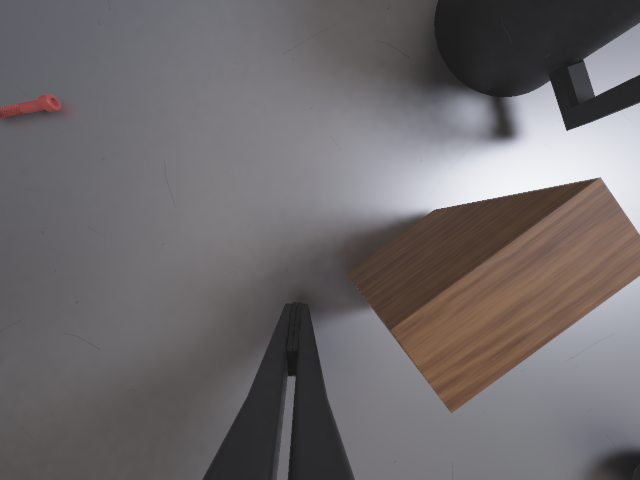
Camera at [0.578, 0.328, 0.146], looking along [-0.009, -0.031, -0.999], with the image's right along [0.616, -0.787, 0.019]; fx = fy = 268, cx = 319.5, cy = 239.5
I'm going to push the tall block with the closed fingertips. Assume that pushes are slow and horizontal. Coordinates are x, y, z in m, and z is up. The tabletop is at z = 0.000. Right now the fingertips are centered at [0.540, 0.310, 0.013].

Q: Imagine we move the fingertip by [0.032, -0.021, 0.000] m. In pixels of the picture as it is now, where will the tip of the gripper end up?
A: [369, 290]

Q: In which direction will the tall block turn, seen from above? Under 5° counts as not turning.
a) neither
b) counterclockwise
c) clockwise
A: a
